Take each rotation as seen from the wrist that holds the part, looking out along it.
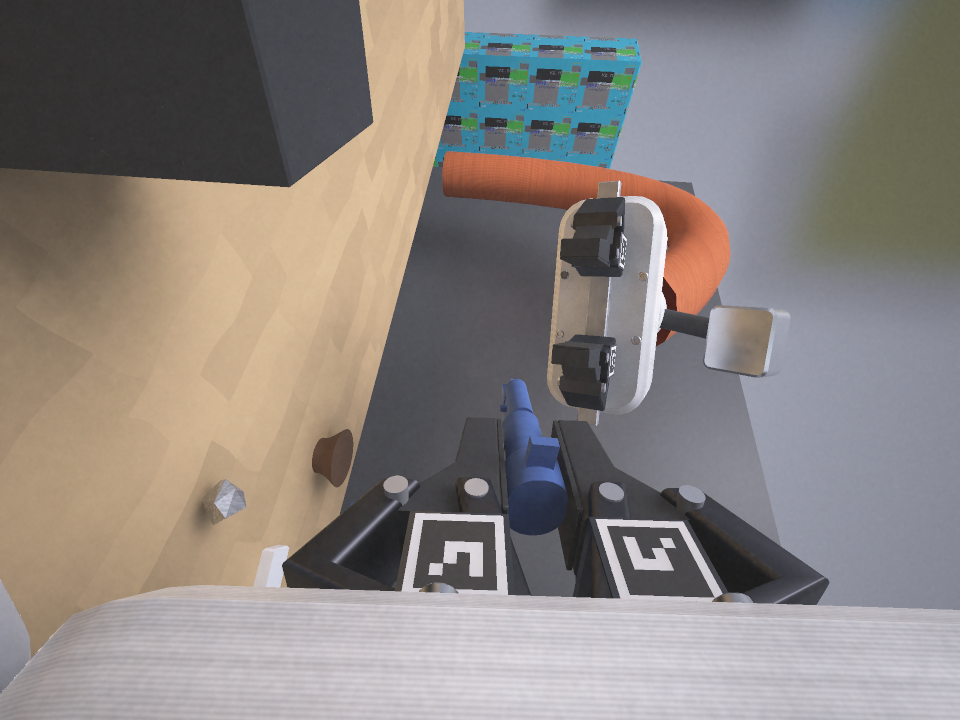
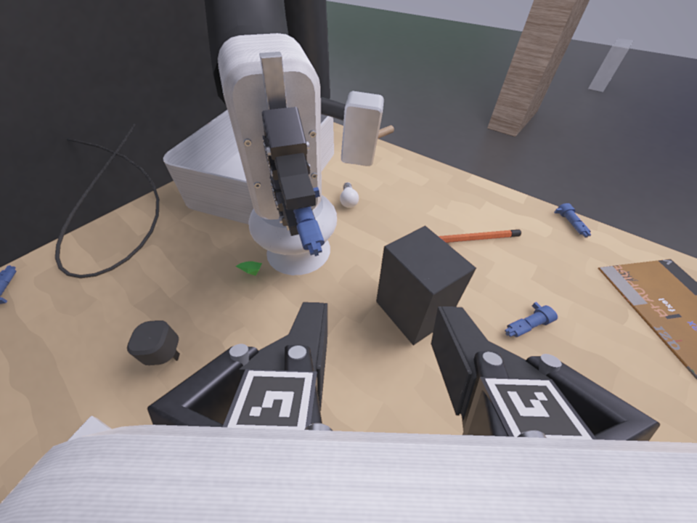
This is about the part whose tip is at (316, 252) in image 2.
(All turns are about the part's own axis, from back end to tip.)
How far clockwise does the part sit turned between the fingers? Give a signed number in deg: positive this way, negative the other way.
6
